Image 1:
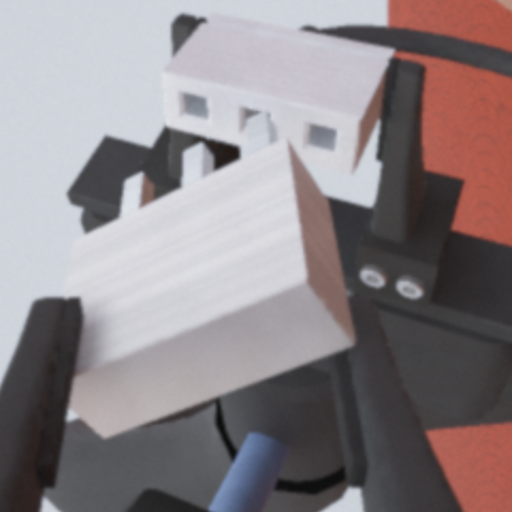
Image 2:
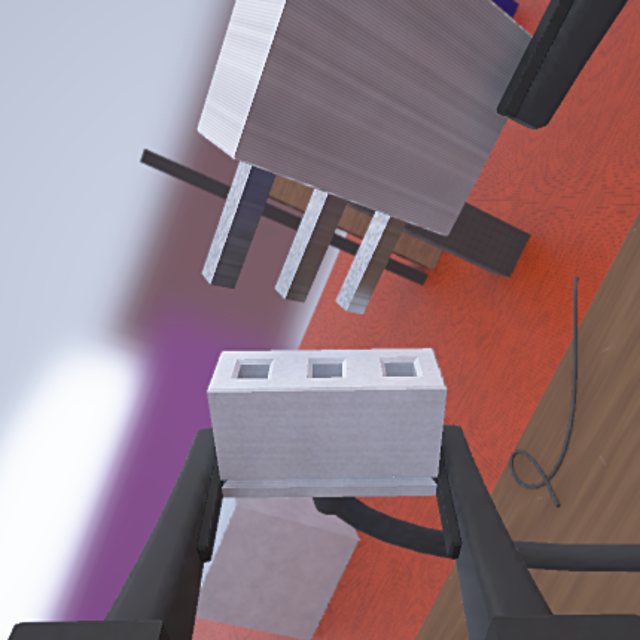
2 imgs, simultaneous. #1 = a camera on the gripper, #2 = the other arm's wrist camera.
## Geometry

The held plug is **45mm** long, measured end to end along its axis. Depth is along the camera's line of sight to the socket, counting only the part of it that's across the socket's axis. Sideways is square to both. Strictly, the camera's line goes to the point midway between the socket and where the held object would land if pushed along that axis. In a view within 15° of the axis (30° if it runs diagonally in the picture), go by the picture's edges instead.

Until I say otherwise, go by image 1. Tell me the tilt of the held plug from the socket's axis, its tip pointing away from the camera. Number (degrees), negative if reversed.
16
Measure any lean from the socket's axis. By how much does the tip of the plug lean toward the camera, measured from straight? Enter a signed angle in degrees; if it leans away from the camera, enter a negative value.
-16°
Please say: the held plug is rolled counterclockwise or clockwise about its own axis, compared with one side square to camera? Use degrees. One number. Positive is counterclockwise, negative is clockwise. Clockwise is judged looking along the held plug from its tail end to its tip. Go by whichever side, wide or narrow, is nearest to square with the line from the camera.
33
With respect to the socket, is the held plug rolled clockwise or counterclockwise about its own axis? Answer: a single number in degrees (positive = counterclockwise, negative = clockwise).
31
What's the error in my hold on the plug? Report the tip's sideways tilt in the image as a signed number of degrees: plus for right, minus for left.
-19°
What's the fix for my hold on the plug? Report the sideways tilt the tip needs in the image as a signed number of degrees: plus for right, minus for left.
19°
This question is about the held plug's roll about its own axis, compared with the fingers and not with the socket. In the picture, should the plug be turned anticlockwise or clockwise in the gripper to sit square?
clockwise
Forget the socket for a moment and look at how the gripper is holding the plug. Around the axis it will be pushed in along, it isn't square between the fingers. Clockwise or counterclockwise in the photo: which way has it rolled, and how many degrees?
counterclockwise, 31 degrees
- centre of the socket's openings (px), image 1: (256, 123)
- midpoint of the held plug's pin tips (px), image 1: (198, 154)
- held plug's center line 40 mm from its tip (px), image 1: (195, 336)
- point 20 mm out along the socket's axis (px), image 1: (210, 195)
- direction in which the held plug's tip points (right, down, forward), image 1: [0.01, -0.62, 0.79]
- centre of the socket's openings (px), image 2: (327, 367)
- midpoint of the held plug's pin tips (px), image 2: (289, 295)
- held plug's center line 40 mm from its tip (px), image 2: (406, 13)
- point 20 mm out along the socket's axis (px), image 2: (324, 248)
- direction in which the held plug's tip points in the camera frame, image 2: [-0.40, 0.84, 0.36]
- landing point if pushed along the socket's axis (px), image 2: (293, 365)
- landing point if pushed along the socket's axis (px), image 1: (227, 112)
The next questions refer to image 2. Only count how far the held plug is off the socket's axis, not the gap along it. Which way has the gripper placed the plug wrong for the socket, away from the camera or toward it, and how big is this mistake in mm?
Away from the camera, 1 mm.
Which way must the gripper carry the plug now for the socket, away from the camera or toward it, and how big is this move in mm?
Toward the camera, 1 mm.
